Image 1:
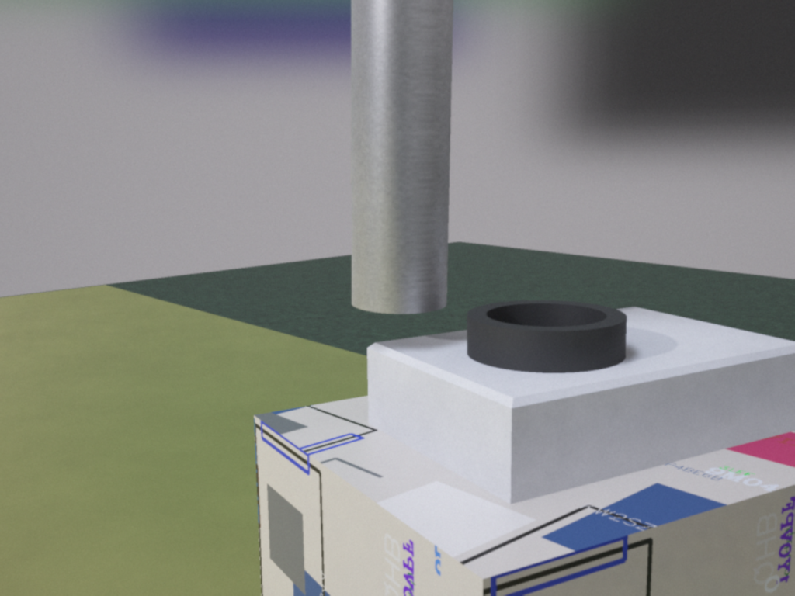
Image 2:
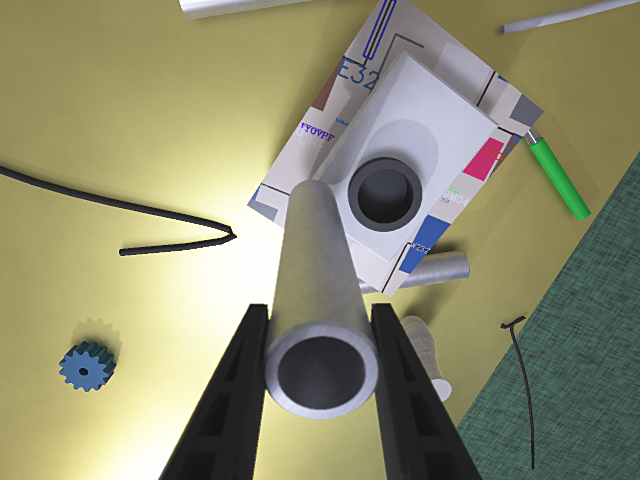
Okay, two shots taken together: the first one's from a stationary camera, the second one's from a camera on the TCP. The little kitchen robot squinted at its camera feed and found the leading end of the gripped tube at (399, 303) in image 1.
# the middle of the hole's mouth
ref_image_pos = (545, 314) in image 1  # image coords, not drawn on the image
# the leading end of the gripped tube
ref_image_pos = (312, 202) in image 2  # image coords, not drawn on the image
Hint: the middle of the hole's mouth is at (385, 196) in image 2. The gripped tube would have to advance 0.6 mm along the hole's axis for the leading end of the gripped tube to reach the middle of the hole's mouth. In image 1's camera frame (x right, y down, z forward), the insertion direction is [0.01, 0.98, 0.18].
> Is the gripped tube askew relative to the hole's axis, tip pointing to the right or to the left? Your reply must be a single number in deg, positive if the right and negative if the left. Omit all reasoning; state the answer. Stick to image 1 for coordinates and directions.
-1
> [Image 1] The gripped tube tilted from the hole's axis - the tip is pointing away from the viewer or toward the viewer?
away
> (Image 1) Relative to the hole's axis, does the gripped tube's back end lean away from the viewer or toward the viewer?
toward
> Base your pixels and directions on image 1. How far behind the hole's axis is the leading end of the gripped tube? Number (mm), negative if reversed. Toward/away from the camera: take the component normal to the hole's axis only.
10.9
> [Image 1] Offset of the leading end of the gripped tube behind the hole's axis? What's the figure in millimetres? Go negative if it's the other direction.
10.9
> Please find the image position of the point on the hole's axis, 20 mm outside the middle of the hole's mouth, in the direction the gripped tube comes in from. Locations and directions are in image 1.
(547, 232)
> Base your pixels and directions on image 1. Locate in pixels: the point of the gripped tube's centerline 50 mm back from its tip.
(401, 105)
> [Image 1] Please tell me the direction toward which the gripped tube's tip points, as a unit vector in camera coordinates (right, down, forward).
[-0.01, 0.98, 0.21]
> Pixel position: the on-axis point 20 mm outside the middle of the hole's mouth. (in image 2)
(391, 206)
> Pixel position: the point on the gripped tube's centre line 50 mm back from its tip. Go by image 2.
(313, 234)
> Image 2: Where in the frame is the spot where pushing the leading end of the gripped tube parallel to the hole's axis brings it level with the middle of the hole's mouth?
(312, 202)
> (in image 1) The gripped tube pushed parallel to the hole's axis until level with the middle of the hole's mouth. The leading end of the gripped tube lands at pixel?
(399, 305)
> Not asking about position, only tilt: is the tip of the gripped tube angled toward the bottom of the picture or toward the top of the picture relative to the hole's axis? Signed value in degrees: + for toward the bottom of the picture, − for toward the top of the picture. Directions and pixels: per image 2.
-1
